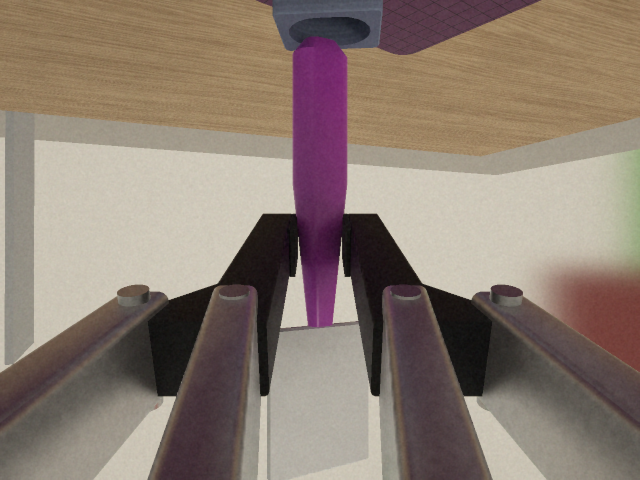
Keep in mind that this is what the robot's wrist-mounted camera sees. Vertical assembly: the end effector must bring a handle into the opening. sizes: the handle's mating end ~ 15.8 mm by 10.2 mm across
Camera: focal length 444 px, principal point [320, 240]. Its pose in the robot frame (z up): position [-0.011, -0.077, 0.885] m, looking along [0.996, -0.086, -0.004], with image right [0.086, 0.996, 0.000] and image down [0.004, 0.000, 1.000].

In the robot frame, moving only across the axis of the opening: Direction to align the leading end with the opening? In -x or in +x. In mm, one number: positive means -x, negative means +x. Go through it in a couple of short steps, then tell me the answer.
Move right ≈ 2.5 mm, along [0.07, 1.00, 0.00]
Move away from the camera ≈ -5.6 mm, along [1.00, -0.07, 0.00]
x: 2.5 × 0.07 + -5.6 × 1.0 = -5.4 mm
Answer: +5.4

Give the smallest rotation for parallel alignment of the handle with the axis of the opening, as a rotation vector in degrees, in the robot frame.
[0, 0, 0]

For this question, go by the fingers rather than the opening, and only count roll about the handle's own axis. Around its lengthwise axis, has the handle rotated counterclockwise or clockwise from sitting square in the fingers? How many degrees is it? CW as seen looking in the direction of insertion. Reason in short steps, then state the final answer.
Across its leading end, its midline runs from [304, 39] to [335, 45]
Square in the fingers, that would run from [303, 42] to [337, 42]
So it's rolled about 27° clockwise
Answer: clockwise, 27 deg

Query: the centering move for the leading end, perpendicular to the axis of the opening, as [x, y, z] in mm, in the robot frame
[-5.4, 2.9, 0.0]

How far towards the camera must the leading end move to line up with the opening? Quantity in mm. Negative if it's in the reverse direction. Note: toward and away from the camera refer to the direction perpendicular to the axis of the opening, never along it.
+5.6

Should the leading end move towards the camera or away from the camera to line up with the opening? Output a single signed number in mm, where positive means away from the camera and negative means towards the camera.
-5.6

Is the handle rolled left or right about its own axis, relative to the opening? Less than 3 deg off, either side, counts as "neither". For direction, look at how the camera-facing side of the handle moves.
right

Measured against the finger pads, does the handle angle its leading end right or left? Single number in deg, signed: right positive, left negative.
0

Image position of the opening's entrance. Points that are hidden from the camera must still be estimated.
[329, 32]

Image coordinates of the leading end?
[320, 42]

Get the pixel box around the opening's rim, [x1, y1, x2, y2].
[289, 16, 369, 46]

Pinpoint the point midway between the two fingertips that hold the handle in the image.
[319, 235]

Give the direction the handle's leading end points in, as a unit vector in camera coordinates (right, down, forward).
[0.00, -1.00, 0.00]

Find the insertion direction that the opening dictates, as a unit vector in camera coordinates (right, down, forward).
[0.00, -1.00, 0.00]

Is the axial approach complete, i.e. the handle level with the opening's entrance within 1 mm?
yes

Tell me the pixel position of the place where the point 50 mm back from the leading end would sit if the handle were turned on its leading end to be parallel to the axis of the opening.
[320, 223]

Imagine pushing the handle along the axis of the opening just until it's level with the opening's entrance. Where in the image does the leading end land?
[320, 42]
